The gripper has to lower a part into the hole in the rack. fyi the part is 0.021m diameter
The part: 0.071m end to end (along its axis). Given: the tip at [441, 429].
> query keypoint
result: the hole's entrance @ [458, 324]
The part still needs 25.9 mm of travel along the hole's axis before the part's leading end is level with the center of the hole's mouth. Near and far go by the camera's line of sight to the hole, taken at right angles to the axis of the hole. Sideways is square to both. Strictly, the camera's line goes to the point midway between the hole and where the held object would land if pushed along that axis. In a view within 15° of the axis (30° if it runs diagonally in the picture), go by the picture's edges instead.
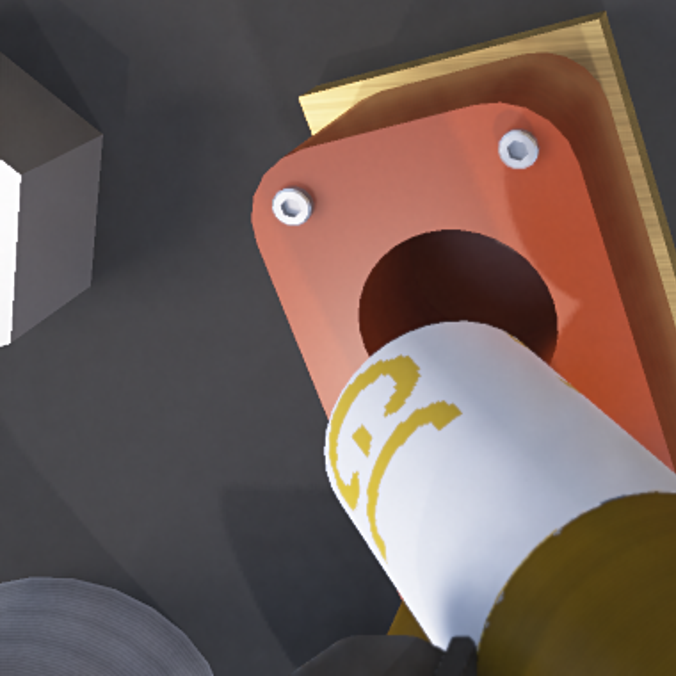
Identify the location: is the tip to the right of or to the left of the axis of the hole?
right
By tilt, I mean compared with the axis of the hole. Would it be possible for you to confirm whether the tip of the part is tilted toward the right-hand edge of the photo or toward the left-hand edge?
It is tilted toward the left-hand edge.
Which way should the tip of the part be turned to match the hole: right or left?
Right
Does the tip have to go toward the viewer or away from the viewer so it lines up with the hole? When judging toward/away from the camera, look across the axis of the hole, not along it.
away
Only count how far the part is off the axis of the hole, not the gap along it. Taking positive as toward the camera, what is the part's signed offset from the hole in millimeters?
+2 mm
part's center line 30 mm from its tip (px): [590, 596]
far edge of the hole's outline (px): [416, 402]
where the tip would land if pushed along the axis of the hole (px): [497, 320]
